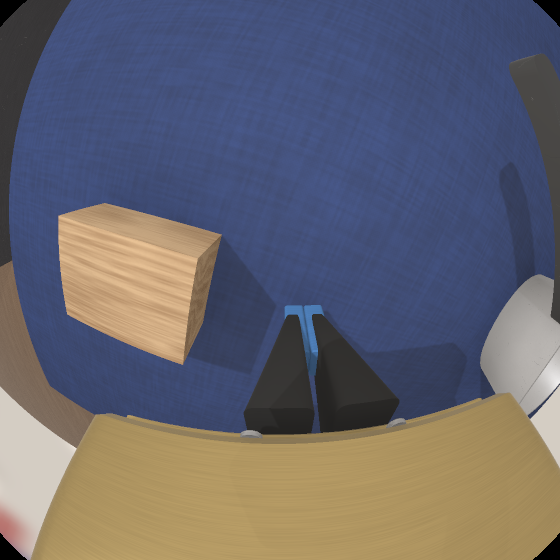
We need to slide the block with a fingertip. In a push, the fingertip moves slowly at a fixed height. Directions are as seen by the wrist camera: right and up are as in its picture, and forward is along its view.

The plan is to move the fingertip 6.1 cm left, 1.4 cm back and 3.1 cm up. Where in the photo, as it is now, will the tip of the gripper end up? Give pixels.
(169, 249)

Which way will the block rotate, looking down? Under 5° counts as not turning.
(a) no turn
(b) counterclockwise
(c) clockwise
b
